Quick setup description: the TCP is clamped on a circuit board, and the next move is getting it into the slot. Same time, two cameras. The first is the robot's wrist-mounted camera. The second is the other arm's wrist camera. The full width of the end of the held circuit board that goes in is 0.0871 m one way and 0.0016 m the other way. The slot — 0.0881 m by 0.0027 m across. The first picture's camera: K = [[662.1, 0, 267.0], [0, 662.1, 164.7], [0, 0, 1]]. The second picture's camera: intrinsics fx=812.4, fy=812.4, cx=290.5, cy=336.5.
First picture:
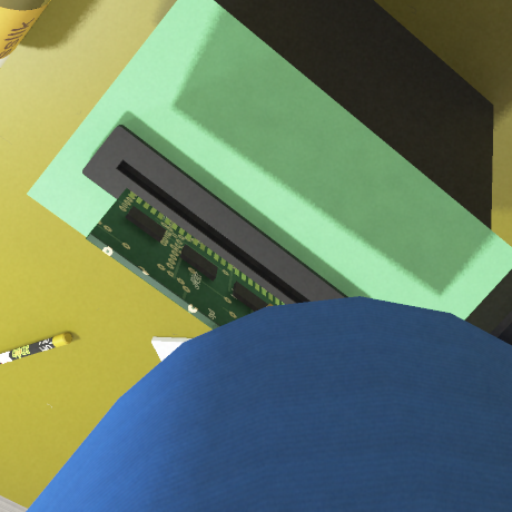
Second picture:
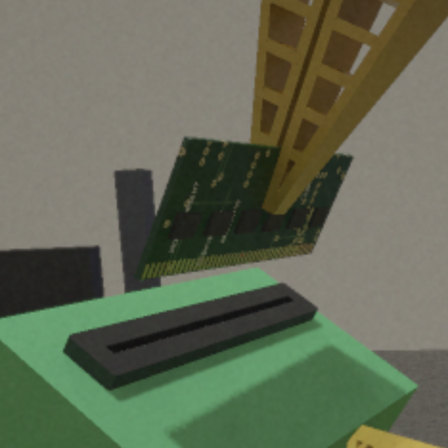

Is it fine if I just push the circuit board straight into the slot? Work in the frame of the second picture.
No. Swing the circuit board's rear end 4° right and 4° toward the camera, pivoting on its leading end. Move the circuit board 1.5 mm right and 3.7 mm away from the camera. Then push it straight in.
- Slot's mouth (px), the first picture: (254, 265)
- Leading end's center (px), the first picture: (273, 299)
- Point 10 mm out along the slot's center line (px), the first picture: (257, 277)
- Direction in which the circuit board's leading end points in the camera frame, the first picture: [0.00, -0.22, 0.98]
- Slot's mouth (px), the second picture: (216, 319)
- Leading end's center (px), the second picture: (238, 263)
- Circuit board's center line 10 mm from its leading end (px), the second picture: (252, 229)
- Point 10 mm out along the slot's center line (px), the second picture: (231, 289)
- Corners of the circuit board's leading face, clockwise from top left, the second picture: (139, 276), (304, 252), (308, 254), (145, 280)
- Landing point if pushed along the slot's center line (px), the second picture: (209, 322)
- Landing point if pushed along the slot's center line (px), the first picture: (266, 273)

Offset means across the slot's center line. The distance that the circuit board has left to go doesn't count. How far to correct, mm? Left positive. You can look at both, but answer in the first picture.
2.5 mm

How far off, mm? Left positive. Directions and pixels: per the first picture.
-2.5 mm

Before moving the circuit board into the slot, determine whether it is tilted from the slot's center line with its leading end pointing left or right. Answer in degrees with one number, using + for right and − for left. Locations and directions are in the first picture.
6
